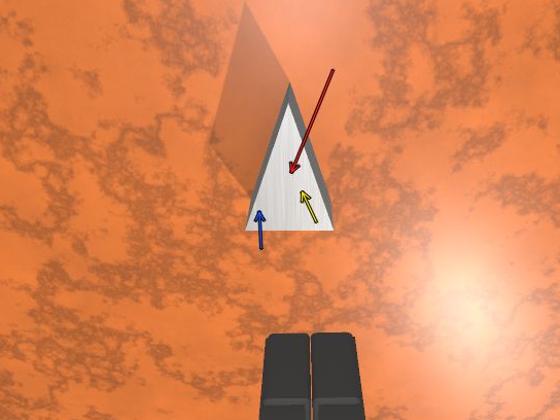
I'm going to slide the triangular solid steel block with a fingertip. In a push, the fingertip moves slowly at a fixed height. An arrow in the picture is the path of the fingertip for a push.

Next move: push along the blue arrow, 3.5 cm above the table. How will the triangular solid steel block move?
It slides, and turns clockwise by about 10° (seen from above).

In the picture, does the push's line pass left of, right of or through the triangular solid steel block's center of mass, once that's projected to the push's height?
Left of it
